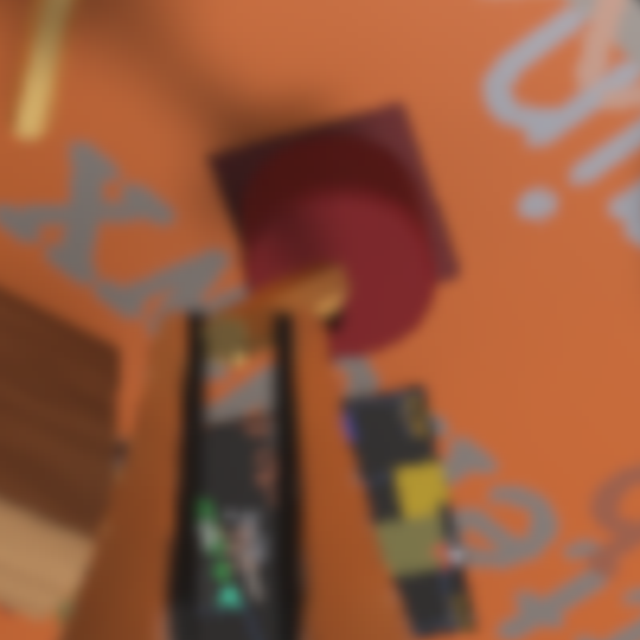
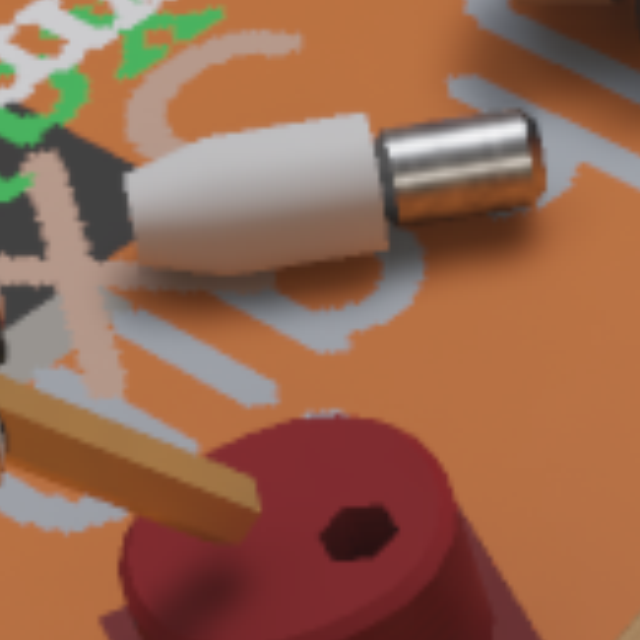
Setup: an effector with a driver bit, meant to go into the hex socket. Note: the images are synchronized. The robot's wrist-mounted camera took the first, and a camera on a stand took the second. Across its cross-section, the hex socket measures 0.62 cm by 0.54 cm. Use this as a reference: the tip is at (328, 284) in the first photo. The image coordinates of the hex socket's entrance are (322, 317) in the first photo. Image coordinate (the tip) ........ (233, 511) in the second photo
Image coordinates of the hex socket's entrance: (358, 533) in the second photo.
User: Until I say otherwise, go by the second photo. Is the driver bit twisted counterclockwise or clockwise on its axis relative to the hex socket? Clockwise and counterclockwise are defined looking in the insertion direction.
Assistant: clockwise
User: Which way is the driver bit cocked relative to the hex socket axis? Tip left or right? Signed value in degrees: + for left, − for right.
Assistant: -29
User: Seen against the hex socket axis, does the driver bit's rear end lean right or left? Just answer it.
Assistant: left
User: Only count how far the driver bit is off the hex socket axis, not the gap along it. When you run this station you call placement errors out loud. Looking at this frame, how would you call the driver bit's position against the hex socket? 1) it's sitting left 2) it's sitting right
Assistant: 1
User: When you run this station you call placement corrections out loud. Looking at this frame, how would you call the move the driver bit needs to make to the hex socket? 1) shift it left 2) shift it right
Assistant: 2
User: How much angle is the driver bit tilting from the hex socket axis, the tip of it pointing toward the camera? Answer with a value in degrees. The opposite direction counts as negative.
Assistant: -17
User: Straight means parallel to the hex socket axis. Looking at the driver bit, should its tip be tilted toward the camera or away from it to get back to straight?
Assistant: toward
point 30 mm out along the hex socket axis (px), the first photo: (333, 496)
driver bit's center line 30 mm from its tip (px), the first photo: (242, 329)
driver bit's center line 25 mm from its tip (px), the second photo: (5, 420)
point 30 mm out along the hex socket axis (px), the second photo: (252, 231)
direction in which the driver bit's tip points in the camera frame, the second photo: [0.53, 0.23, 0.82]
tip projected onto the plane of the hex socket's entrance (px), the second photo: (249, 551)
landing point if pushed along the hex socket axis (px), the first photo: (326, 262)
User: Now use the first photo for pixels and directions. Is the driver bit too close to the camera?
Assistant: Yes.
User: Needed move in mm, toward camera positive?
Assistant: -8 mm
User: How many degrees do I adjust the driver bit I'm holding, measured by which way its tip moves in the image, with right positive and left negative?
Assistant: -18°
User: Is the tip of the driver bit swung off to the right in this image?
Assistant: Yes.
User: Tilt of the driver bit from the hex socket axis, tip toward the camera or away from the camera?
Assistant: away
